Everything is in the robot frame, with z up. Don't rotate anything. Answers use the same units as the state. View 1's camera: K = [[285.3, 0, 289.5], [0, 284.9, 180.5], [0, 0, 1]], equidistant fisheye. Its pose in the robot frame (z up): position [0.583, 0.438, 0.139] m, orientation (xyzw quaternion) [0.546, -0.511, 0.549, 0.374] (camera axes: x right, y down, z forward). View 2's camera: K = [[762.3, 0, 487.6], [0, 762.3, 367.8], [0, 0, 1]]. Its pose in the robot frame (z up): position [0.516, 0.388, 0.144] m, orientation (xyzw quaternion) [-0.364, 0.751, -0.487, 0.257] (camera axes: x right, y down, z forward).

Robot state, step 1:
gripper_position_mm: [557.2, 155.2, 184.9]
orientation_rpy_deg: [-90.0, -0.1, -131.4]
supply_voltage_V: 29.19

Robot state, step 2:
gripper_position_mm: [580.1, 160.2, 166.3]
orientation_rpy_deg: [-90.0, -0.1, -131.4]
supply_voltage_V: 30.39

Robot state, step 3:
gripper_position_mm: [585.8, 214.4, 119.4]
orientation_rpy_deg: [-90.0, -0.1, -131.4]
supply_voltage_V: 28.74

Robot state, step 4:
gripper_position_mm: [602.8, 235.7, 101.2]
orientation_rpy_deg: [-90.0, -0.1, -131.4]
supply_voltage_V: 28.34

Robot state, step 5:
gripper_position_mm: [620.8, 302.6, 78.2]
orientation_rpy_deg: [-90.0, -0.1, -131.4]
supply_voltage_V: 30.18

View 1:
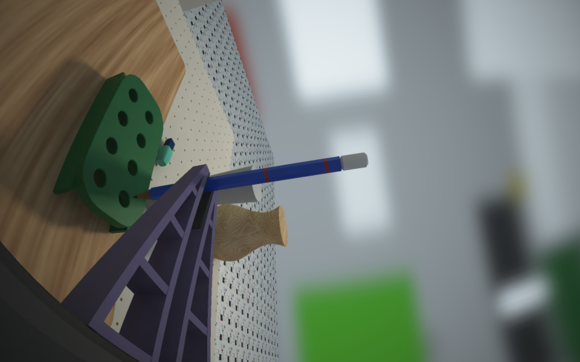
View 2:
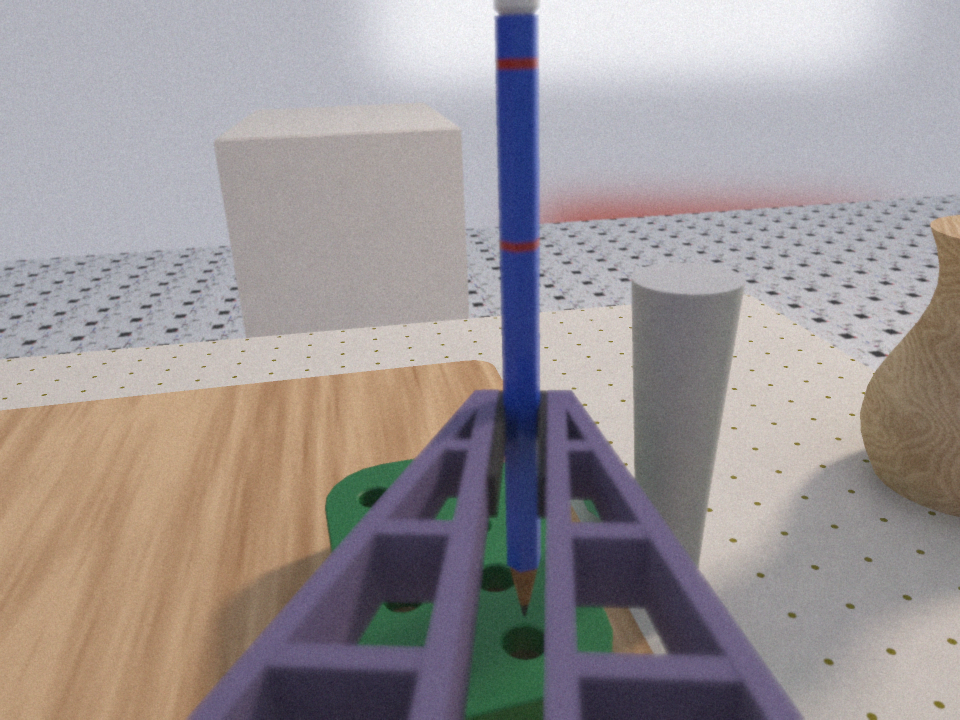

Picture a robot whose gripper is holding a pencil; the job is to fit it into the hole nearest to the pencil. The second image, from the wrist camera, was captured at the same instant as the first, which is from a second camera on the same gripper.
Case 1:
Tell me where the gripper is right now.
[620.8, 302.6, 78.2]
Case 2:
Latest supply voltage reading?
30.18 V
